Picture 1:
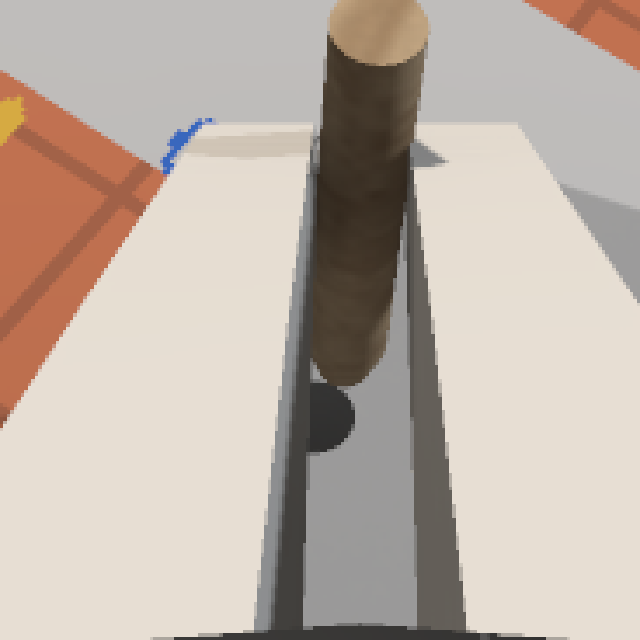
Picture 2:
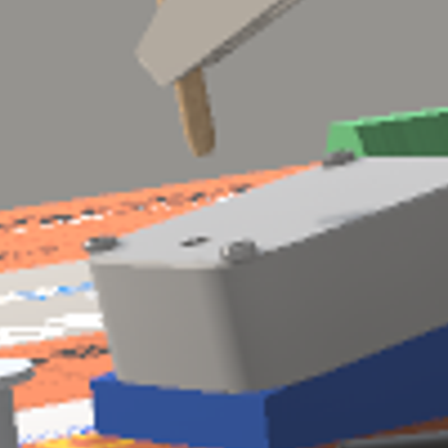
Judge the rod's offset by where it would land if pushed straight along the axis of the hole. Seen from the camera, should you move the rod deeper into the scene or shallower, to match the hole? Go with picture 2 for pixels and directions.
Deeper

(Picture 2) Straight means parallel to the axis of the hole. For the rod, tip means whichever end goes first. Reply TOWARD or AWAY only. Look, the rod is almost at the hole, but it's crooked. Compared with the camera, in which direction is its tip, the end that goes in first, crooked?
TOWARD

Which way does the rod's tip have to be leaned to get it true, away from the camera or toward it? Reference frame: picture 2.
Away

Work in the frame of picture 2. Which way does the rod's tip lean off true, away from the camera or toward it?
Toward

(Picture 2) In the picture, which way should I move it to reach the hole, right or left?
left
